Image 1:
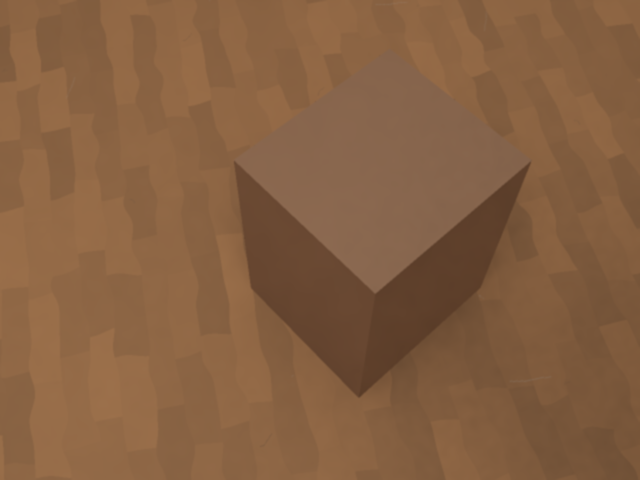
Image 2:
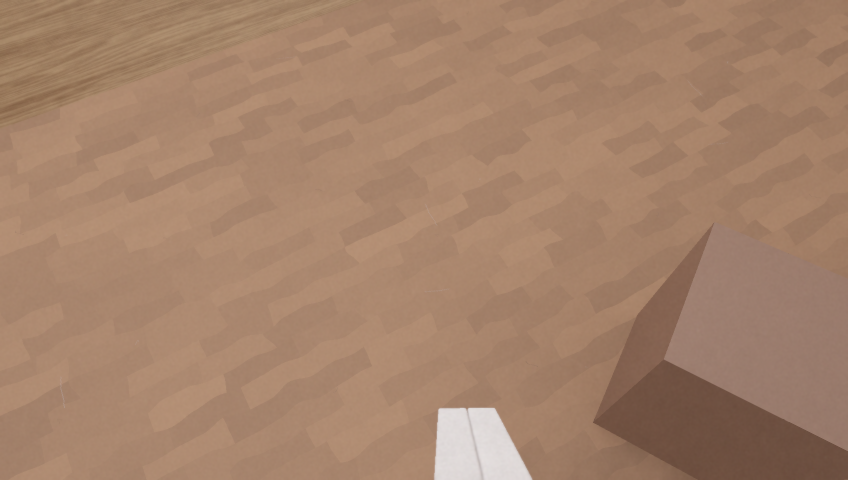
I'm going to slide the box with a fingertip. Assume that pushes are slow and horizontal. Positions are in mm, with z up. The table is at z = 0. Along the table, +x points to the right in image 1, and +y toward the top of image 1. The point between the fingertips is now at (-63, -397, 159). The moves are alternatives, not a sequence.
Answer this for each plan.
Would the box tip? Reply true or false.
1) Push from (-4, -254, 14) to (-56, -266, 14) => false
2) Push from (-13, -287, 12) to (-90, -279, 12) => false
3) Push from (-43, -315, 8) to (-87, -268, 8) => false
